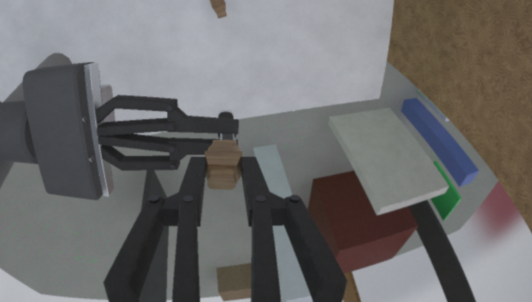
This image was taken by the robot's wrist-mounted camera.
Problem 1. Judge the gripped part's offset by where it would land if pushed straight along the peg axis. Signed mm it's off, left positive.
2 mm

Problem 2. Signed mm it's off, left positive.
2 mm

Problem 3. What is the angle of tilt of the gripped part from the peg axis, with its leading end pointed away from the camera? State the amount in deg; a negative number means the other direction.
-1

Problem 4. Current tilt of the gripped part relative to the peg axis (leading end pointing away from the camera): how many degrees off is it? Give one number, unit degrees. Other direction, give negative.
-1

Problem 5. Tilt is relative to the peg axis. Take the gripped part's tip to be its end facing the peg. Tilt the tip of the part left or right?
Left

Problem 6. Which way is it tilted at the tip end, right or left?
right
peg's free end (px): (227, 143)
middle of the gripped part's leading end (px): (224, 148)
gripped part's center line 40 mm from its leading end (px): (222, 178)
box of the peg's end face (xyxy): [220, 139, 235, 148]
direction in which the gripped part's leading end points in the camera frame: [0.07, -0.40, 0.91]
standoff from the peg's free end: 8 mm
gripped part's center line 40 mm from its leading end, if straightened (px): (225, 176)
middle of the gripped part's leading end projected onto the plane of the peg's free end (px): (224, 144)
